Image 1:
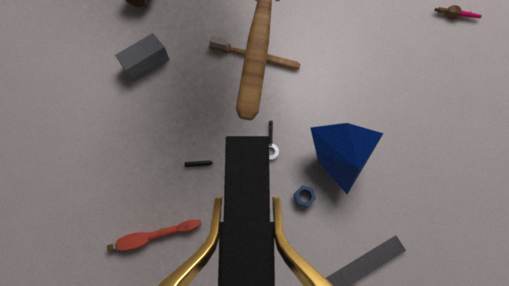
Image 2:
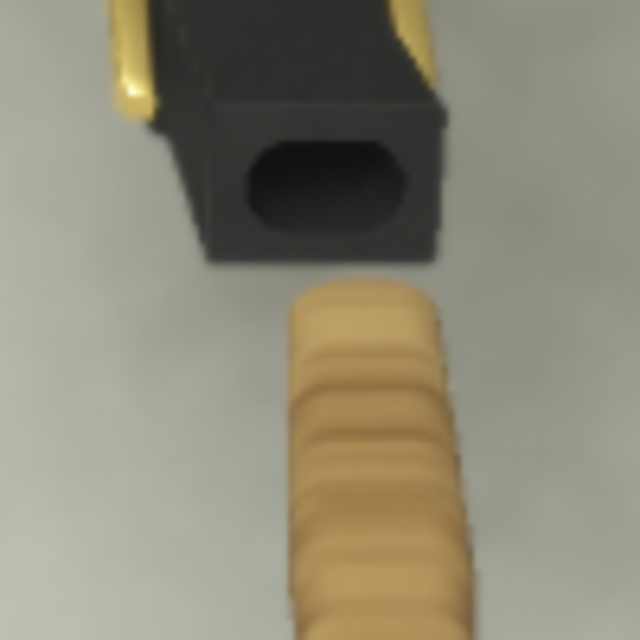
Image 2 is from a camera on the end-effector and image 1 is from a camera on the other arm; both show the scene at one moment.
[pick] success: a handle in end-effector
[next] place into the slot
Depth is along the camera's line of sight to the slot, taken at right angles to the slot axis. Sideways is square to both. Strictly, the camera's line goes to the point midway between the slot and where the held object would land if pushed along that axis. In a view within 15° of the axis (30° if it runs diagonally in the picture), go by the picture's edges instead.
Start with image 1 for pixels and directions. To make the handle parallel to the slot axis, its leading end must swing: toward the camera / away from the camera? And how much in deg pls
0°
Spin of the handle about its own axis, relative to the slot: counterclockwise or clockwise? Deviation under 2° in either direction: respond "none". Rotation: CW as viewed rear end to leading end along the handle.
counterclockwise
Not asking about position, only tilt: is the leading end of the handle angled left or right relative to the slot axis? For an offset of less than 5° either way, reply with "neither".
left
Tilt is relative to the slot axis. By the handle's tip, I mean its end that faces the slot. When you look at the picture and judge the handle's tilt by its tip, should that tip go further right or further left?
The tip should go further right.
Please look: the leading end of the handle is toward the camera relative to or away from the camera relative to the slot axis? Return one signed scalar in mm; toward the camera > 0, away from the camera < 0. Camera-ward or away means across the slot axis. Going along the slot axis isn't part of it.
-4.9
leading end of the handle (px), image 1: (245,118)
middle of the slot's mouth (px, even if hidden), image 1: (247,140)
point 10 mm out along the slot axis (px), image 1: (247,119)
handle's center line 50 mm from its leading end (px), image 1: (260,30)
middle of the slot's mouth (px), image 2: (325,186)
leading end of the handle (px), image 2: (361,302)
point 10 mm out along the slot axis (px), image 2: (346,231)
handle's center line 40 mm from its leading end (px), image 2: (379,553)
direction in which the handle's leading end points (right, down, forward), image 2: [0.14, -0.28, 0.95]
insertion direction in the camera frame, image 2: [0.00, -0.28, 0.96]
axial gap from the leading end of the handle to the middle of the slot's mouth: 12.3 mm
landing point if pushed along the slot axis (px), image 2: (335,243)
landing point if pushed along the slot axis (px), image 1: (245,143)
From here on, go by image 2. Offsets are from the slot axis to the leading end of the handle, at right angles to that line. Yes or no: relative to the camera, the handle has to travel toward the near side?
Yes
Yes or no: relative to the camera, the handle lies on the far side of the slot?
Yes
